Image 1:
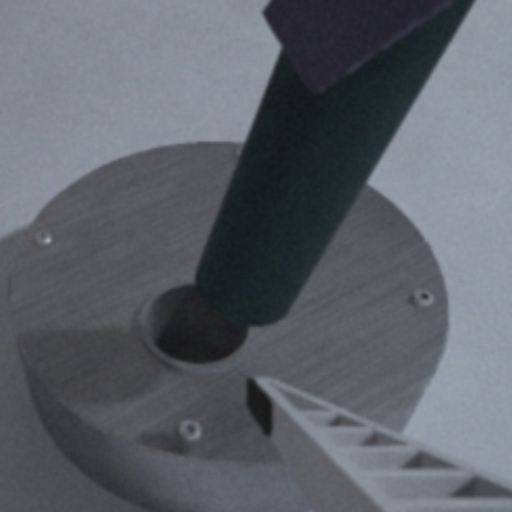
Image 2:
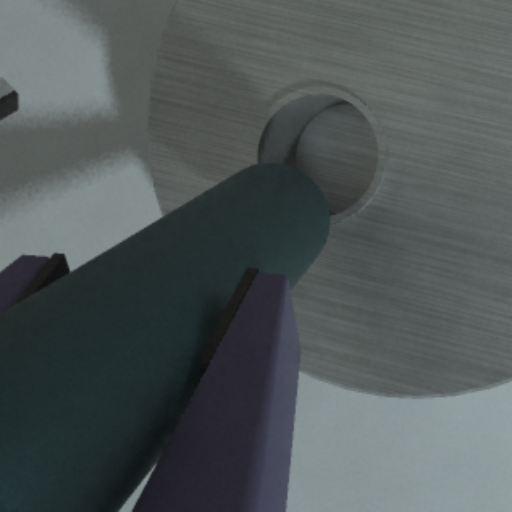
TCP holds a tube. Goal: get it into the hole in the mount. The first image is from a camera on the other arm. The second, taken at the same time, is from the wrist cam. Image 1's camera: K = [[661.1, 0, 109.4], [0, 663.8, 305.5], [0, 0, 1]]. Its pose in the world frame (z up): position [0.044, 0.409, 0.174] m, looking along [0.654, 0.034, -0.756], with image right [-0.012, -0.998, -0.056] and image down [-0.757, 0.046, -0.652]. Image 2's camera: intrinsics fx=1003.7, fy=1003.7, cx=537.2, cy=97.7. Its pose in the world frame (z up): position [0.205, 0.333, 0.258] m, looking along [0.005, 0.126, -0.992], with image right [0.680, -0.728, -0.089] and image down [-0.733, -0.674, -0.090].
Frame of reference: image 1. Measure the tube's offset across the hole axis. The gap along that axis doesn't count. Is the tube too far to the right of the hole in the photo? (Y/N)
Y

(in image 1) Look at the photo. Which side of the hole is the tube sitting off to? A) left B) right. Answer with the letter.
B

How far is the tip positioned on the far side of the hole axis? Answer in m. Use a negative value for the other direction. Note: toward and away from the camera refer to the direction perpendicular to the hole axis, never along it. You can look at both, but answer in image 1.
-0.0092

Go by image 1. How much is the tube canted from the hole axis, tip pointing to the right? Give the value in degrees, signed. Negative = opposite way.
-12

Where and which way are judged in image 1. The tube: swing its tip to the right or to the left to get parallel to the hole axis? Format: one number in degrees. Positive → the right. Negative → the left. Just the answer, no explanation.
12
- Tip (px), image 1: (244, 285)
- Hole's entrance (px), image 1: (197, 322)
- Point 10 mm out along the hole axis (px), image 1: (198, 298)
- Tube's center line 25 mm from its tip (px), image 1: (281, 209)
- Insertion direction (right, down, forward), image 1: [0.06, 0.65, 0.76]
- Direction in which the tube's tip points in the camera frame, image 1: [-0.15, 0.61, 0.78]
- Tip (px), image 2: (271, 220)
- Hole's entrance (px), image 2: (317, 155)
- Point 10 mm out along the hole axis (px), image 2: (303, 154)
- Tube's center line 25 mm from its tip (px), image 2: (238, 250)
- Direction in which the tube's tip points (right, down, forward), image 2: [-0.03, -0.09, 1.00]
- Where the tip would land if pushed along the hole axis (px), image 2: (311, 217)
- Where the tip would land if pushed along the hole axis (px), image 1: (234, 352)

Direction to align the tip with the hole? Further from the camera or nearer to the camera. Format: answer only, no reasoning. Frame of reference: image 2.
Nearer

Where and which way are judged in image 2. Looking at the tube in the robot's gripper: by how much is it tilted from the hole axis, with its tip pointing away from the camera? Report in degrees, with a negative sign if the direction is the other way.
7

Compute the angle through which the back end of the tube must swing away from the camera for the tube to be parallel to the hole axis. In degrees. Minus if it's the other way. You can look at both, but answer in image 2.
7
